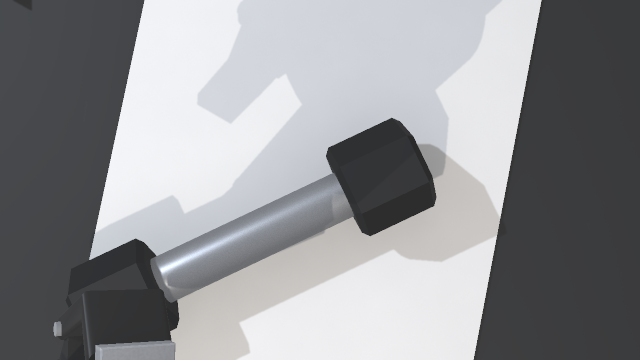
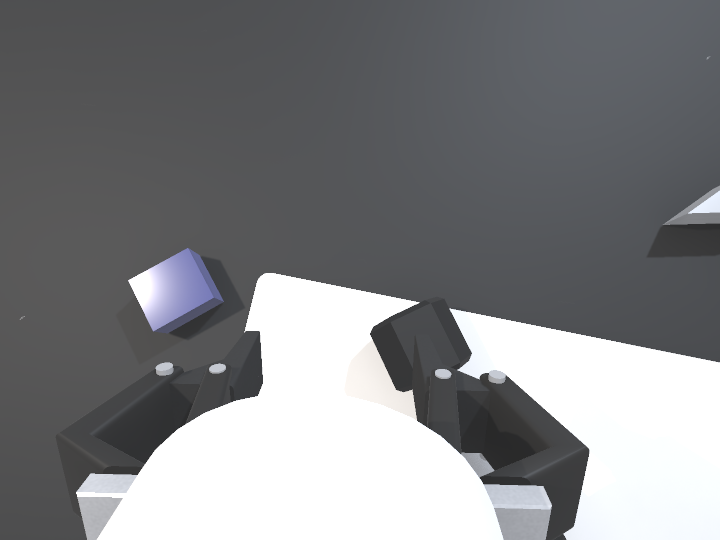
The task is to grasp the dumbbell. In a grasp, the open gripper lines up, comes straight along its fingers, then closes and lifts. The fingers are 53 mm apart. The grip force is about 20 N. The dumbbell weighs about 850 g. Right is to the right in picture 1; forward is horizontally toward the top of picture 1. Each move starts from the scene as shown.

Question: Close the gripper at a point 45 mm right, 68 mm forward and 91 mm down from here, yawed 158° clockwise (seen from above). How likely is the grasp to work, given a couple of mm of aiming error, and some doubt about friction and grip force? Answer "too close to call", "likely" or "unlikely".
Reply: unlikely

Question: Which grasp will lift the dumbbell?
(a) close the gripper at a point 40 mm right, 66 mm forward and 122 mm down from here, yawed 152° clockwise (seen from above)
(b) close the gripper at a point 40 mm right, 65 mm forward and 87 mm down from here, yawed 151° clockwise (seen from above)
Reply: (a)

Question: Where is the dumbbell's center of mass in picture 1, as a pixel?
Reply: (252, 237)

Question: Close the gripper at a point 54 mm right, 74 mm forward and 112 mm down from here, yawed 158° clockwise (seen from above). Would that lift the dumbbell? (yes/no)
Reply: yes

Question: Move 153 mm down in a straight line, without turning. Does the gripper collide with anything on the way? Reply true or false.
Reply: true

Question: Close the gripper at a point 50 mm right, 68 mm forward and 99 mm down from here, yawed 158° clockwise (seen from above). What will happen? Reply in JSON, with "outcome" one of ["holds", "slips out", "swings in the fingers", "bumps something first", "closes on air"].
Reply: {"outcome": "slips out"}
